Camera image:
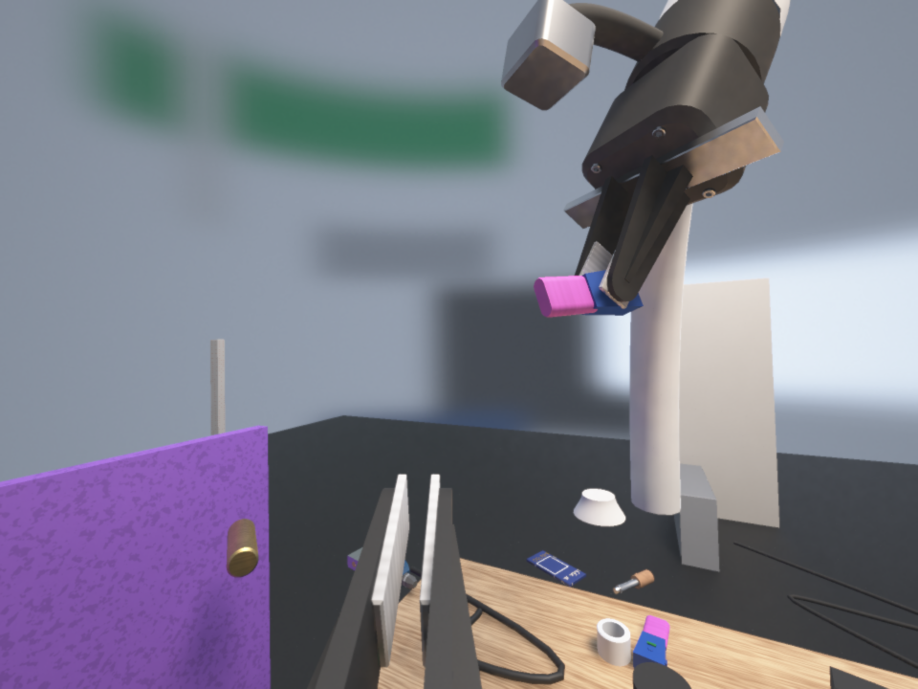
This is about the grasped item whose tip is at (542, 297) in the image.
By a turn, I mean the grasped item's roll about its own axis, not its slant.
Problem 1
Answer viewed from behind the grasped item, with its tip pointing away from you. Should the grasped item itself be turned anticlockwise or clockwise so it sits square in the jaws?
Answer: Anticlockwise
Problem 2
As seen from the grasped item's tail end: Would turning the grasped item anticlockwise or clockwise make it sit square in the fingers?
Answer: Anticlockwise
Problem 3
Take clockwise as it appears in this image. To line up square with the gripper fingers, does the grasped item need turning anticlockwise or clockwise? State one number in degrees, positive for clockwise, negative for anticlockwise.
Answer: 17
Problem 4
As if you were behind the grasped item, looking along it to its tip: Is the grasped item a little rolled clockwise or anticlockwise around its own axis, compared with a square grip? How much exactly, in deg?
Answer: Clockwise, 17°
